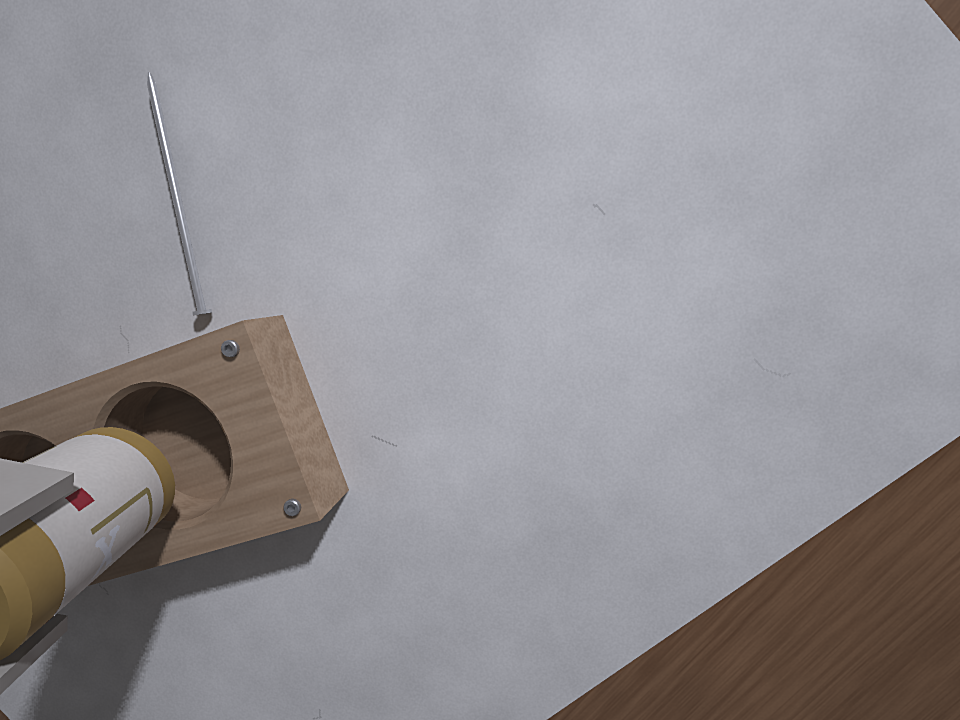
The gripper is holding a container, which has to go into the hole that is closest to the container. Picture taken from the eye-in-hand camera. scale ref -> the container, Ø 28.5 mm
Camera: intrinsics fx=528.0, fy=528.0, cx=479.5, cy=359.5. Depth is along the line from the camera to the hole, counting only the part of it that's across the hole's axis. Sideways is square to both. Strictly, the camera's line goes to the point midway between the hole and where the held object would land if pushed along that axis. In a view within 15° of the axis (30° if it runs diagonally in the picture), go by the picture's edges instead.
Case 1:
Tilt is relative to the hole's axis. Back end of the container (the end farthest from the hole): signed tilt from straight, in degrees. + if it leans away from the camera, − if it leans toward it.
-4.8°
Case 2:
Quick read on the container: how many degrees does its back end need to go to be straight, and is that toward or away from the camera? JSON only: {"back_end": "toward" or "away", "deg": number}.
{"back_end": "away", "deg": 4.8}
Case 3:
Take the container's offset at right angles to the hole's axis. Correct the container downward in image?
No
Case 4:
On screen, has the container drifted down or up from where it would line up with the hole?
Down
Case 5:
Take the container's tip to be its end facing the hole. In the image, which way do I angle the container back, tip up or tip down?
Tip down
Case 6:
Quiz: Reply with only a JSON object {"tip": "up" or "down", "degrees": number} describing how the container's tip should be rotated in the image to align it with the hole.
{"tip": "down", "degrees": 7.1}
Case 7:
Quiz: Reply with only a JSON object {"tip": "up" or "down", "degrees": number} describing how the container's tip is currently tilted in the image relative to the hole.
{"tip": "up", "degrees": 7.1}
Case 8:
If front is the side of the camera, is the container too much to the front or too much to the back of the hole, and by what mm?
Too much to the back, 6.9 mm.
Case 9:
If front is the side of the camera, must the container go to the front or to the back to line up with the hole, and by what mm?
To the front, 6.9 mm.
